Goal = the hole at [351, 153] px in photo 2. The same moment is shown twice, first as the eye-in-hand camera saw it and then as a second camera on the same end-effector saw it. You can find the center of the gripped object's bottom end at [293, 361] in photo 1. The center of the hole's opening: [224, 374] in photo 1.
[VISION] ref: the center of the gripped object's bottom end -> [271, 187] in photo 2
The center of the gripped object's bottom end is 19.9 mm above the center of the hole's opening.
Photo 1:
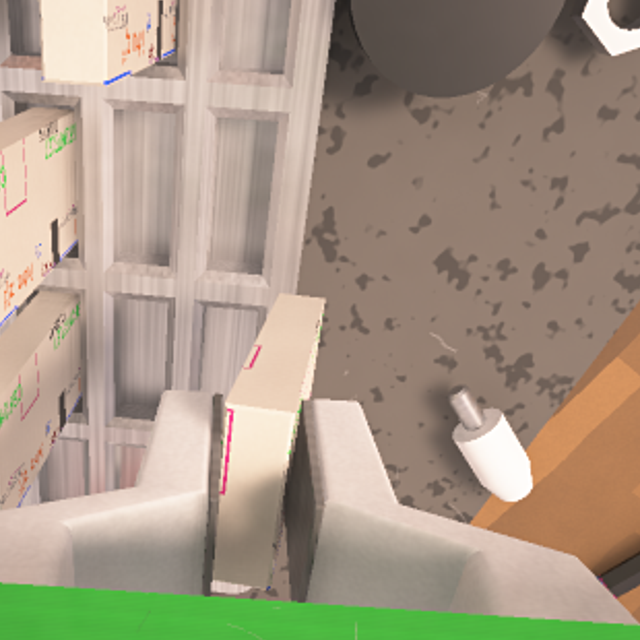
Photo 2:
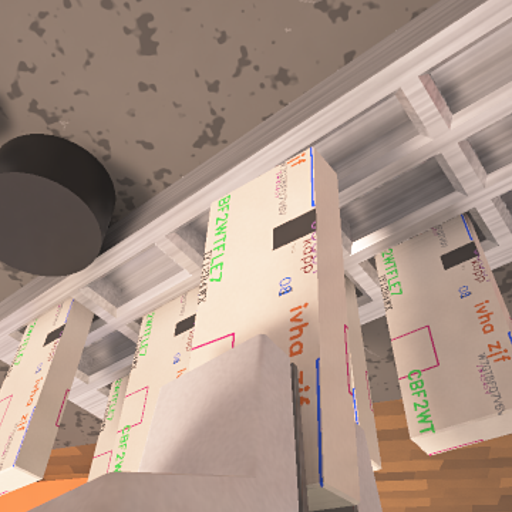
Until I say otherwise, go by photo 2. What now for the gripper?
Tilt the gripped object's back end 2° to the right and 7° nearer to the camera, pivoting on its tip. Move the gripped object 18.4 mm to the right and 6.8 mm further from the camera. Then push it straight in.
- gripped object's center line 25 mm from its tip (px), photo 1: [280, 402]
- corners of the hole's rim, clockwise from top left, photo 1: [202, 309], [257, 314], [244, 434], [194, 429]
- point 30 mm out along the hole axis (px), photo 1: [211, 433]
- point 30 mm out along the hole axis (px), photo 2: [366, 233]
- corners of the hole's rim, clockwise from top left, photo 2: [285, 167], [396, 99], [421, 138], [313, 200]
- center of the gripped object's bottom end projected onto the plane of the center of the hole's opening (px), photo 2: [271, 139]
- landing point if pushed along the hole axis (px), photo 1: [294, 327]

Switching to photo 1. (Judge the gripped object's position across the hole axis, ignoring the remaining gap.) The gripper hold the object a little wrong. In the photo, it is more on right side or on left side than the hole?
Right side
